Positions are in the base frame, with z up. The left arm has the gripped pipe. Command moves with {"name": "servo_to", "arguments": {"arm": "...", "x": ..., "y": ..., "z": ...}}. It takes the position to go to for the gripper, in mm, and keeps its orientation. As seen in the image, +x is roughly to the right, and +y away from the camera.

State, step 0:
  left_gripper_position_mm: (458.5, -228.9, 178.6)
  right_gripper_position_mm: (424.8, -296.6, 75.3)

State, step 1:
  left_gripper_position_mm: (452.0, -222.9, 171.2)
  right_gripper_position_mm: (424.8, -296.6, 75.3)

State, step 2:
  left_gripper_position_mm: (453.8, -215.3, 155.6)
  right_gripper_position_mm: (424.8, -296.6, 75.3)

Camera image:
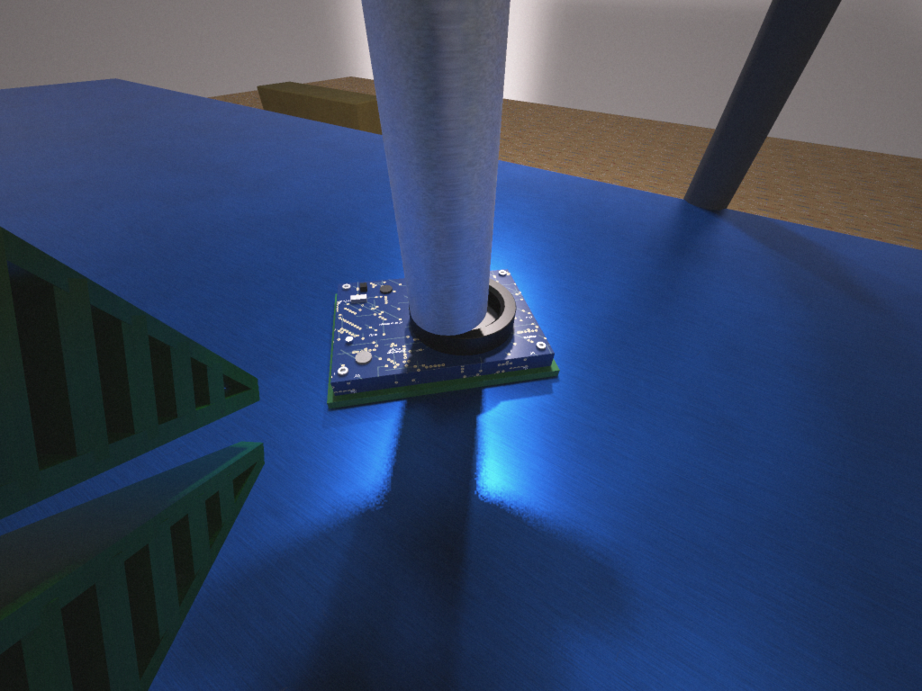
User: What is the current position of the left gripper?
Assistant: (453.8, -215.3, 155.6)
